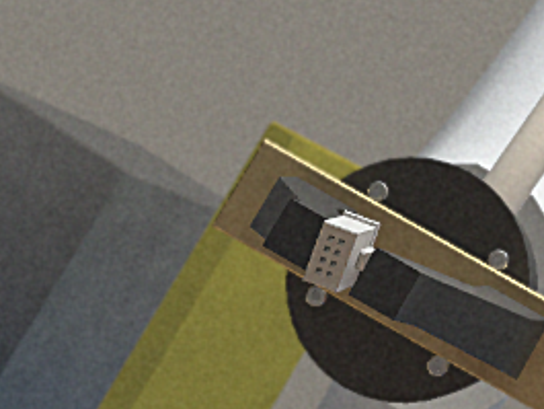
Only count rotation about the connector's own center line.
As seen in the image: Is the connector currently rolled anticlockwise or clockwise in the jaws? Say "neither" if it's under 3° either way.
anticlockwise
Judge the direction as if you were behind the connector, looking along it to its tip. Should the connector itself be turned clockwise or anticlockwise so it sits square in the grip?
anticlockwise
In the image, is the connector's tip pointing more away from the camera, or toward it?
toward
